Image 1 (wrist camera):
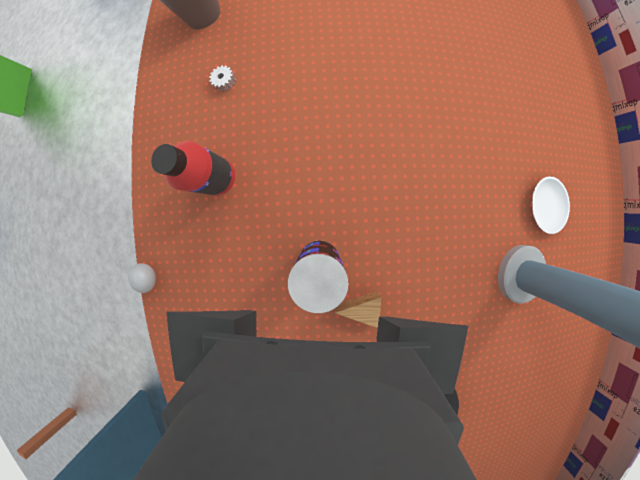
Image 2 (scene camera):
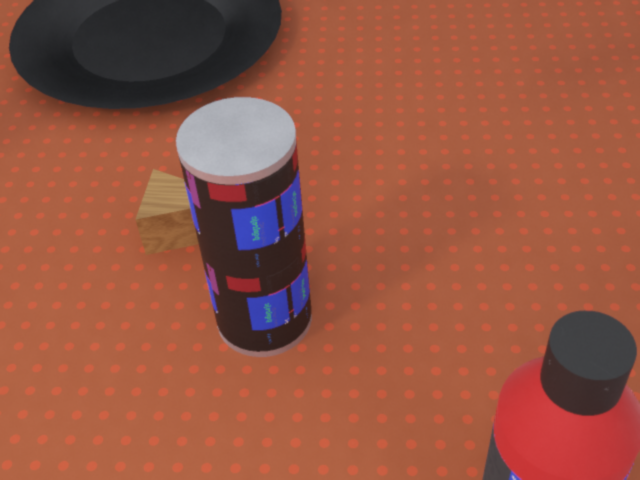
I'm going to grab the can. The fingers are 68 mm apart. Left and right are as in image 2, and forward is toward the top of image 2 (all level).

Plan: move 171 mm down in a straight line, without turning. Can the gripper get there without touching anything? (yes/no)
no
